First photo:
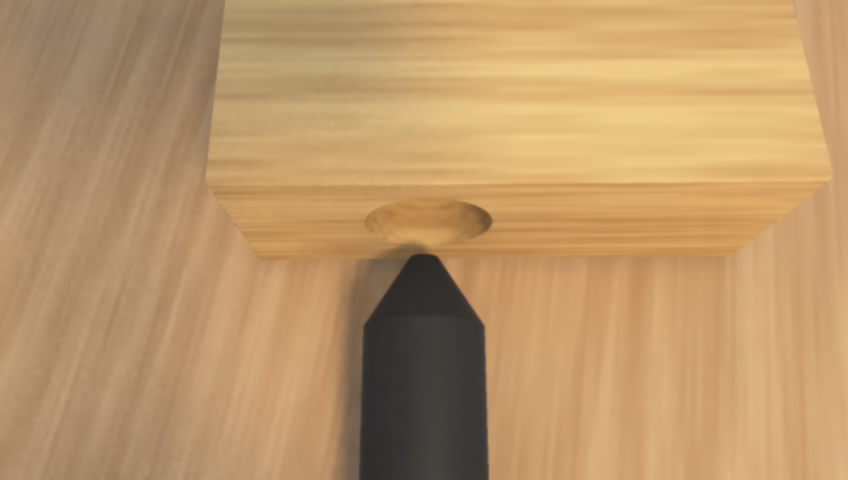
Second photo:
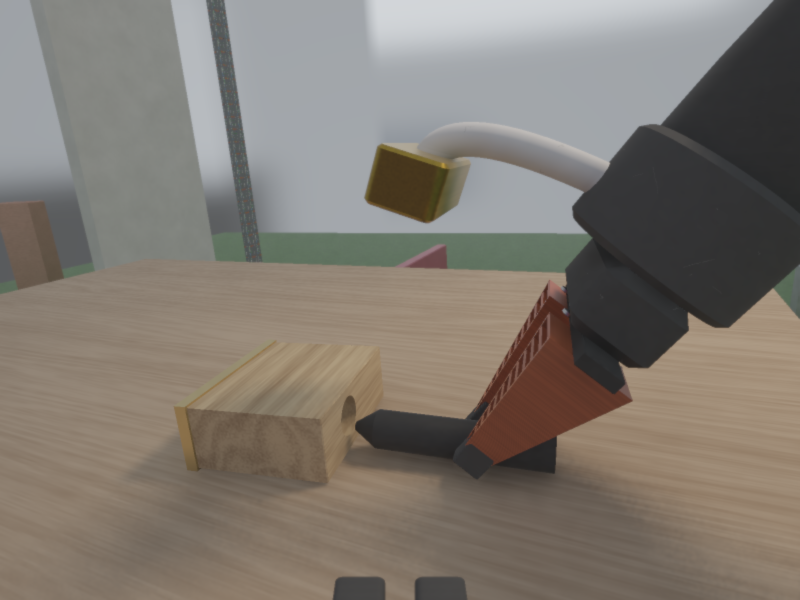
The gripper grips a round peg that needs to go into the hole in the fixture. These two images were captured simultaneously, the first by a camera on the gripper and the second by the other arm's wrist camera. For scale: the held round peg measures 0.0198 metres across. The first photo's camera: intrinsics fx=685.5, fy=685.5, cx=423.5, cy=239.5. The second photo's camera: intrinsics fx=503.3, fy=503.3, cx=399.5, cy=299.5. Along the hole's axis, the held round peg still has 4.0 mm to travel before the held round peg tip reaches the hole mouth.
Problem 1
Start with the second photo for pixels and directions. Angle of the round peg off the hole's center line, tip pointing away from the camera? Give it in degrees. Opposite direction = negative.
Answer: -1
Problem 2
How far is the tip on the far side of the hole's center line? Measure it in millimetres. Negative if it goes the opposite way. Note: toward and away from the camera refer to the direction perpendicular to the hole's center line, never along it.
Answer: +2.0
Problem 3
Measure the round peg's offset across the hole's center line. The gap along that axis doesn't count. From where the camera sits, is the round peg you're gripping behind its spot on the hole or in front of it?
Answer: Behind
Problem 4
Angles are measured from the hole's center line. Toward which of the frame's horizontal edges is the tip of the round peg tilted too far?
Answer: Toward the top edge
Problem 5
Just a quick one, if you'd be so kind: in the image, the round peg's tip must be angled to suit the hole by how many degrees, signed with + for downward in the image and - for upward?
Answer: +2°
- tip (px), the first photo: (423,257)
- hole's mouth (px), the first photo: (428,223)
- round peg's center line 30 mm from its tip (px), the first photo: (423,443)
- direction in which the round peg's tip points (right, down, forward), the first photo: [0.00, -0.95, 0.30]
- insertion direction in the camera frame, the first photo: [-0.01, -0.94, 0.35]
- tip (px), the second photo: (356,425)
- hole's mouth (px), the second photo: (348,415)
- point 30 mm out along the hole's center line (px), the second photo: (404,419)
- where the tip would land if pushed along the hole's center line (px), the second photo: (349,425)
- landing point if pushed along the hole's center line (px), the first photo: (423,235)
